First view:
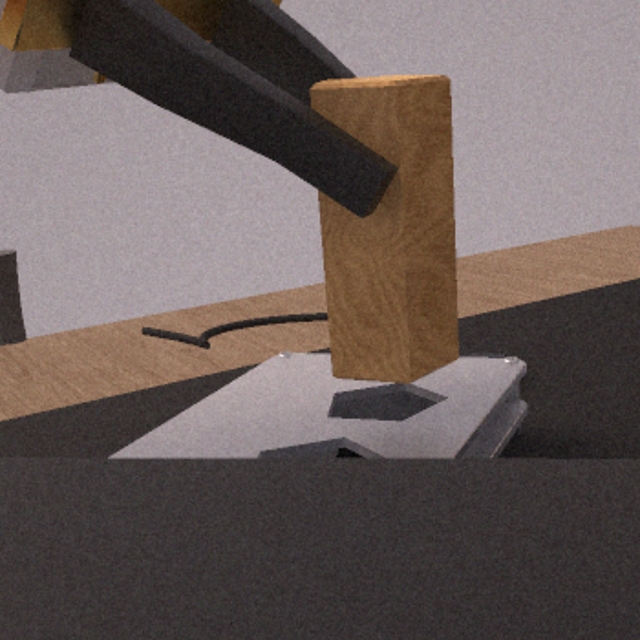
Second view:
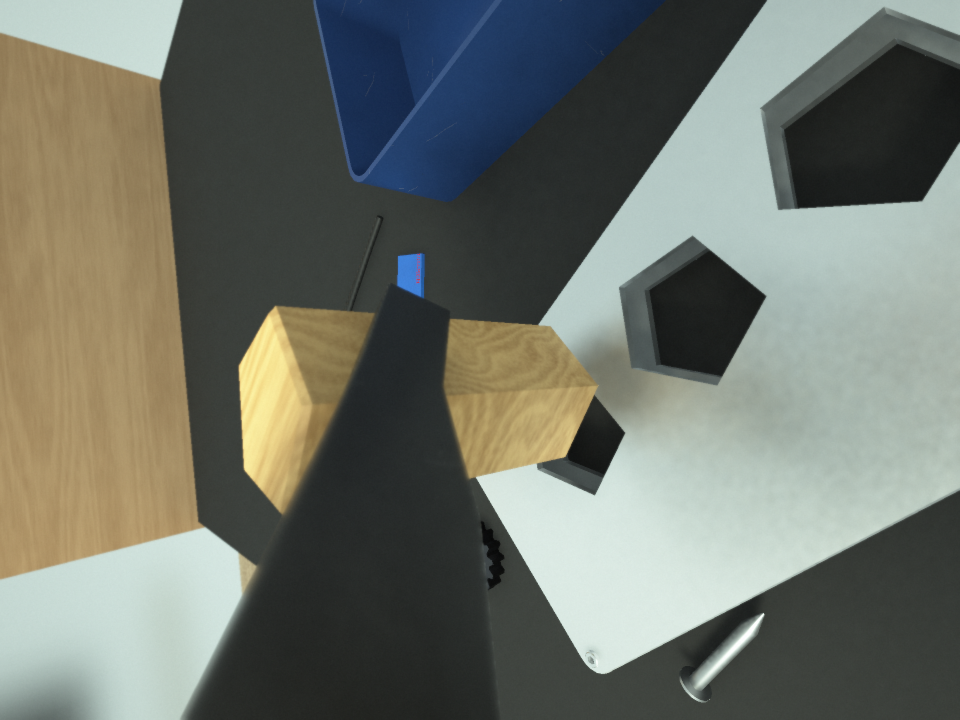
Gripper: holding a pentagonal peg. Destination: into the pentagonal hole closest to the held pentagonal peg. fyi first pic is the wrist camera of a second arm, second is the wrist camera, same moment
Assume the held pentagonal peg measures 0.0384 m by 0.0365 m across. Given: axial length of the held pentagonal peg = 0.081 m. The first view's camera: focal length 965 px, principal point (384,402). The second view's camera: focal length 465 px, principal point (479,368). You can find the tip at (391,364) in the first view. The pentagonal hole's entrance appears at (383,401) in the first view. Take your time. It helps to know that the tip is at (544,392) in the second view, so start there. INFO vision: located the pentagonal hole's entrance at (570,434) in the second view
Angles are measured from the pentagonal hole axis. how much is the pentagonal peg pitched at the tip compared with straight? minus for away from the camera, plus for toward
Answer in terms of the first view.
-3°
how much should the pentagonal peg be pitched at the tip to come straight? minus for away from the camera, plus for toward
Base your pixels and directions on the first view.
+3°
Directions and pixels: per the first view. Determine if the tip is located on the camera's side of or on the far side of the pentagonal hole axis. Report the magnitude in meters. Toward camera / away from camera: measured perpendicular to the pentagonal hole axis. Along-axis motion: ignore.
camera's side, 0.0160 m
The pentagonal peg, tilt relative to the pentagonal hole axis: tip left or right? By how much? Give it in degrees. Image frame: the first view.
left, 1 deg
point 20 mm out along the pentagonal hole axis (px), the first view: (378,341)
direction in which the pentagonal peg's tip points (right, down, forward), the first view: [0.06, 0.93, 0.35]
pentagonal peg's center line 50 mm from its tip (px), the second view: (403,402)
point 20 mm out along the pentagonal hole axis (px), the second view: (530,444)
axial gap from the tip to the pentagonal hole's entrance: 0.0167 m
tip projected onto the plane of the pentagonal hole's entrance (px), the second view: (577,387)
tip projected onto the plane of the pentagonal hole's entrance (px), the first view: (395,417)
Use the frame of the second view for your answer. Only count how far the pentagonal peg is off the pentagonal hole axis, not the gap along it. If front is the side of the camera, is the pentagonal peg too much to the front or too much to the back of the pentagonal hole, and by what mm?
Too much to the front, 7.2 mm.
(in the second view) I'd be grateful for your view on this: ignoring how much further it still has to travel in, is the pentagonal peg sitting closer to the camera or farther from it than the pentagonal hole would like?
closer
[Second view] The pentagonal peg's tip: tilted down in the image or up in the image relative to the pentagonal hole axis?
down
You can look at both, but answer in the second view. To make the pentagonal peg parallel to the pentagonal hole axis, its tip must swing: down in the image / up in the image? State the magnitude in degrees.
up, 3 deg
